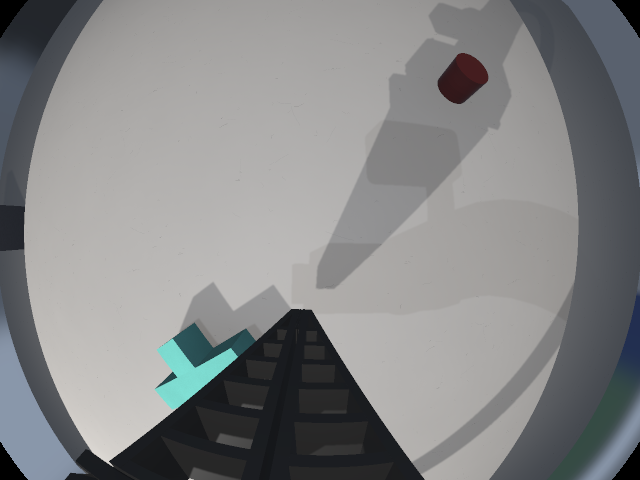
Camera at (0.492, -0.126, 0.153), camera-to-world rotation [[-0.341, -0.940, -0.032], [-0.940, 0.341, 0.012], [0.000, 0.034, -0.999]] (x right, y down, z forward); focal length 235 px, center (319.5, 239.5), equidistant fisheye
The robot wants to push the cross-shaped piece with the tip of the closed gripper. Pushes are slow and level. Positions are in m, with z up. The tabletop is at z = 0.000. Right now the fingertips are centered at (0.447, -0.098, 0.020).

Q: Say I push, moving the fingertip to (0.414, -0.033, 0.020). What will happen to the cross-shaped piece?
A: It slides, and turns clockwise by about 20° (seen from above).

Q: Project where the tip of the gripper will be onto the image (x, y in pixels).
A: (233, 383)

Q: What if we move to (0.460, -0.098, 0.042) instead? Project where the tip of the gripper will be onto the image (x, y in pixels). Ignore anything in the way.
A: (288, 312)

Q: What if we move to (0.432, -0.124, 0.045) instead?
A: (356, 345)

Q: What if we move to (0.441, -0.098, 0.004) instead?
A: (306, 318)

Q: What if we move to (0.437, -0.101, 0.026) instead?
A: (310, 336)
